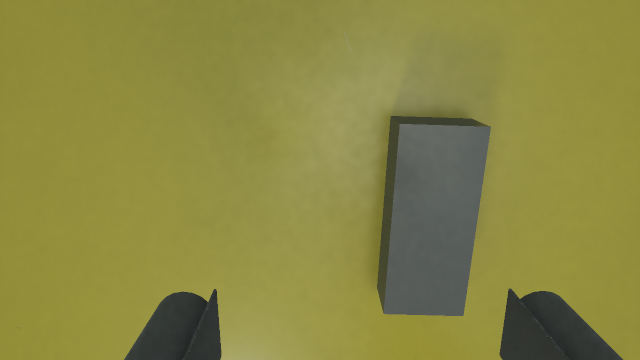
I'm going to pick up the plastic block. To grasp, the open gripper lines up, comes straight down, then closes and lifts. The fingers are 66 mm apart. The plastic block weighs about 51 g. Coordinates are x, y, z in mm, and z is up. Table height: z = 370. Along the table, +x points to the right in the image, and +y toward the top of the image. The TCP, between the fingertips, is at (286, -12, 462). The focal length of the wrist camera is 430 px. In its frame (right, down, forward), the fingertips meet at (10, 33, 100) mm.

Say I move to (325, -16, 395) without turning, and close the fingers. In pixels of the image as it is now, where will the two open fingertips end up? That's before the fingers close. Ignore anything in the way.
(359, 227) and (531, 227)

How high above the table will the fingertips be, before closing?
25 mm

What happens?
The fingers miss it, and close on air.

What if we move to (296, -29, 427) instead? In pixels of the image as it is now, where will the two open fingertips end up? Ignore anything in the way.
(276, 303) and (481, 302)
